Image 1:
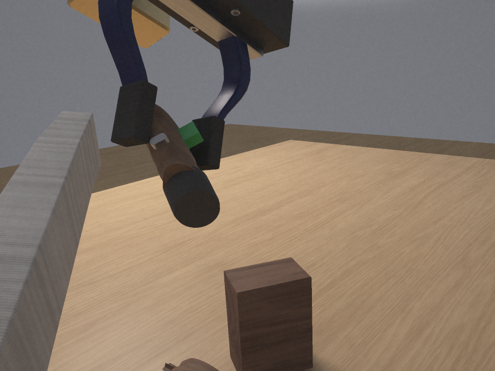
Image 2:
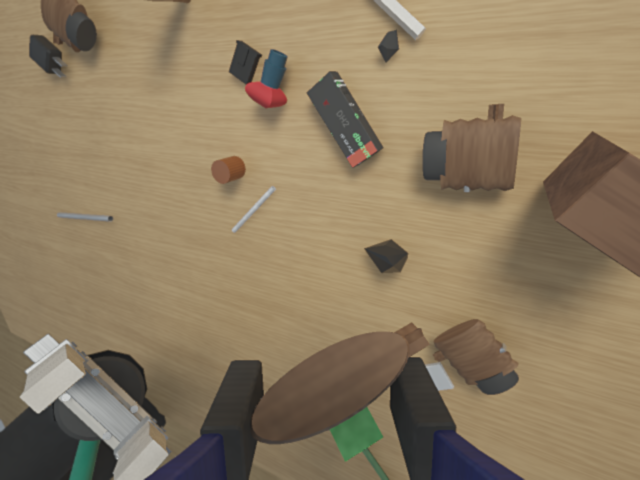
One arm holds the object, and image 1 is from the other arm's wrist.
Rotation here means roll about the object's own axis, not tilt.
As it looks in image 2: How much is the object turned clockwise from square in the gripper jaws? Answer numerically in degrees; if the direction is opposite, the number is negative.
-27

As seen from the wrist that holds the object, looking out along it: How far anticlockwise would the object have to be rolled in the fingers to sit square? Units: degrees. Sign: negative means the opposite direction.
-27
